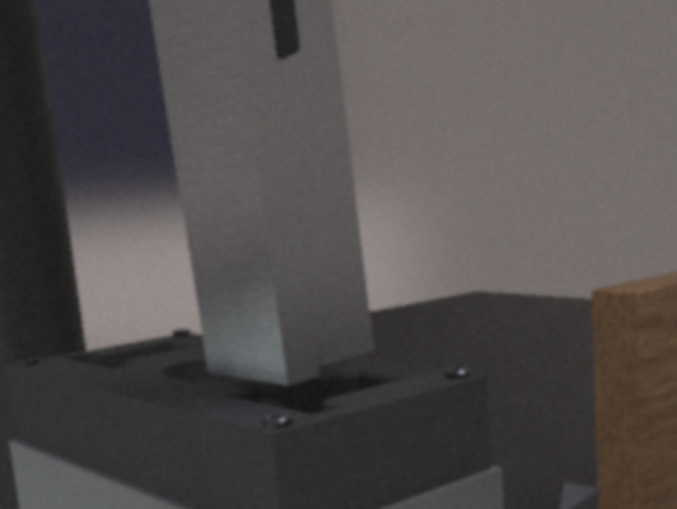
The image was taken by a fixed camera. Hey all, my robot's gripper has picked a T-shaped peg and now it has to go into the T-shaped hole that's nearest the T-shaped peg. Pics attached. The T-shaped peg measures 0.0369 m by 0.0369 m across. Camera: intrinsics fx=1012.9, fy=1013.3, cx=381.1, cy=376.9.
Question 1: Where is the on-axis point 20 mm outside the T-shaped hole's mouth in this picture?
[318, 314]

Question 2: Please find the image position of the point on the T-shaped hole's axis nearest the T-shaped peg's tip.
[323, 365]

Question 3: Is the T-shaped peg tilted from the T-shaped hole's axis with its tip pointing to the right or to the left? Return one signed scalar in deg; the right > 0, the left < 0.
3

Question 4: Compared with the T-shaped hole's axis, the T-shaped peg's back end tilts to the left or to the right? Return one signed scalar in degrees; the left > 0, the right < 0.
3

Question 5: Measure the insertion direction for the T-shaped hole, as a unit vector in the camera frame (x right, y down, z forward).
[0.07, 0.98, 0.20]

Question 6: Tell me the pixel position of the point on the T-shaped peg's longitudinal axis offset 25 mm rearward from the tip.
[289, 270]

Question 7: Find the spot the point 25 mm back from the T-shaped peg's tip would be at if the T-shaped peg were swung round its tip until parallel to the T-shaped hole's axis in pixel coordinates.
[294, 270]

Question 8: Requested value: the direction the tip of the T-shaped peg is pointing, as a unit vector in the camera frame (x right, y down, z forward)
[0.12, 0.97, 0.22]

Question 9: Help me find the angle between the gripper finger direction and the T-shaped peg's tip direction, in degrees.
17

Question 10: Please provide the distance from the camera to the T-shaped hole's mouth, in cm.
26.9 cm

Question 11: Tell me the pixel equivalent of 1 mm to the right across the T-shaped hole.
3.8

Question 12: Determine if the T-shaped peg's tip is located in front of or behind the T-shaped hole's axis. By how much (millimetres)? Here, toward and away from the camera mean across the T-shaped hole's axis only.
Unclear from this view: probably between 2 mm behind and 13 mm behind. A closer look or another angle would help.

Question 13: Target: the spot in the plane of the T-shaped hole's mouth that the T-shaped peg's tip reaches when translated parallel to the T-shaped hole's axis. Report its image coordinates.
[304, 385]

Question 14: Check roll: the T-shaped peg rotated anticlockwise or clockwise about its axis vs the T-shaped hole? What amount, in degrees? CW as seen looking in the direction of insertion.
0°

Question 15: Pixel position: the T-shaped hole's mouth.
[325, 388]

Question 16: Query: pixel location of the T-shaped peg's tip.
[302, 362]
